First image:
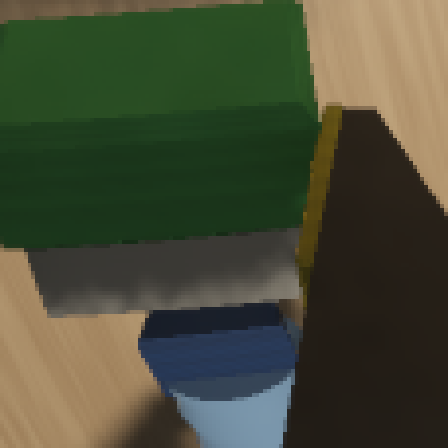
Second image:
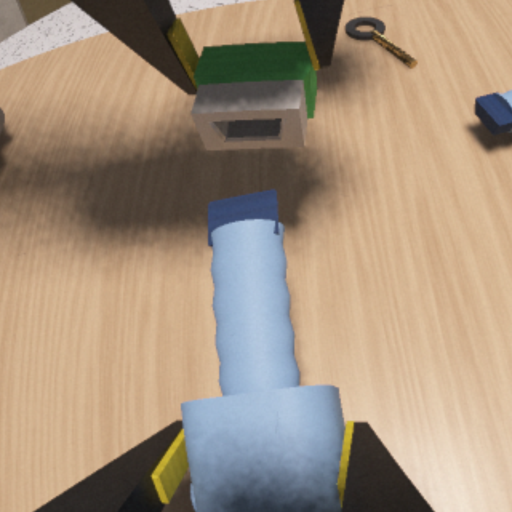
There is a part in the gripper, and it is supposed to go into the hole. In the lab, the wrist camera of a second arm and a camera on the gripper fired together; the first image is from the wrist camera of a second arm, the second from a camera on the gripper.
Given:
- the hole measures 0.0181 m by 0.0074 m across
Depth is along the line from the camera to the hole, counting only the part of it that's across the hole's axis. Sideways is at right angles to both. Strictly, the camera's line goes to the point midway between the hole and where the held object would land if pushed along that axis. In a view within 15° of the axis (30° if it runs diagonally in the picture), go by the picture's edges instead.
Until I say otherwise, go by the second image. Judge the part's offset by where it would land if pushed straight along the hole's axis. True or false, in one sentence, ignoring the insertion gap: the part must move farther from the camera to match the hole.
False, it must not move farther from the camera.
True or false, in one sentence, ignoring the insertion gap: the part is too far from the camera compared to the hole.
True, it is too far from the camera.
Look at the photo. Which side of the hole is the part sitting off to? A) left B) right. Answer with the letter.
B
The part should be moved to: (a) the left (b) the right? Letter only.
a
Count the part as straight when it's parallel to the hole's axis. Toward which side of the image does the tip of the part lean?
Left
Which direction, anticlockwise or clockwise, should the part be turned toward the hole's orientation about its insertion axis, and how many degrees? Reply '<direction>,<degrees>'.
clockwise,5
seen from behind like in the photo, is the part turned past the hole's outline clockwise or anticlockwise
anticlockwise
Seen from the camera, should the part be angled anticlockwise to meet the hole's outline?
No
